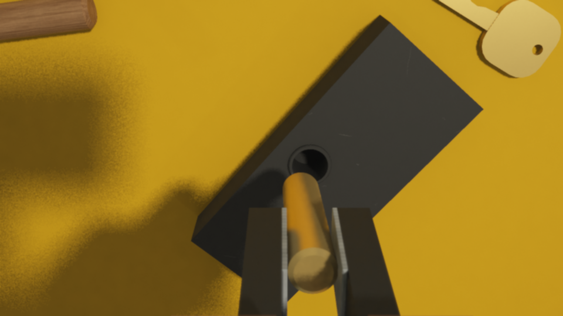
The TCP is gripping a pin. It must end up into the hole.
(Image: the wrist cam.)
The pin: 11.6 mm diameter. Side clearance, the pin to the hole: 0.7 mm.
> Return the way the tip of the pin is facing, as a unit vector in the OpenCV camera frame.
[-0.02, -0.27, 0.96]
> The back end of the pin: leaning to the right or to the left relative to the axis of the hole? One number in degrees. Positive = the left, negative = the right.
-1.2
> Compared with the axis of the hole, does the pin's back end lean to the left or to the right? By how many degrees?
1.2° right
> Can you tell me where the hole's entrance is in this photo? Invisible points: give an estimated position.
(310, 166)
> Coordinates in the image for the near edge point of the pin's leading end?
(298, 175)
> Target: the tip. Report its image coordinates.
(300, 188)
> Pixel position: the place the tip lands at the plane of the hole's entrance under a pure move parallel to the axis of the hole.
(298, 164)
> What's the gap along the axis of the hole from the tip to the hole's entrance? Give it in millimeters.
22 mm
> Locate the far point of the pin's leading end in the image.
(302, 201)
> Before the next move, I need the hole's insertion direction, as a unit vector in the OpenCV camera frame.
[-0.01, -0.35, 0.94]
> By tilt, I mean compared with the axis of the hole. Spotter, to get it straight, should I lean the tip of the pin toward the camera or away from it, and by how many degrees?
Toward the camera, 4.8°
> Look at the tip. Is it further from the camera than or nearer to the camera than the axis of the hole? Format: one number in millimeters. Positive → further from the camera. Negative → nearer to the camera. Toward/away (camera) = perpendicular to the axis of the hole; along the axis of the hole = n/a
-1
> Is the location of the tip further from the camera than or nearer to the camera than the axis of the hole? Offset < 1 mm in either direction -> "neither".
Nearer
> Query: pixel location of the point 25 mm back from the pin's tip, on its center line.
(304, 216)
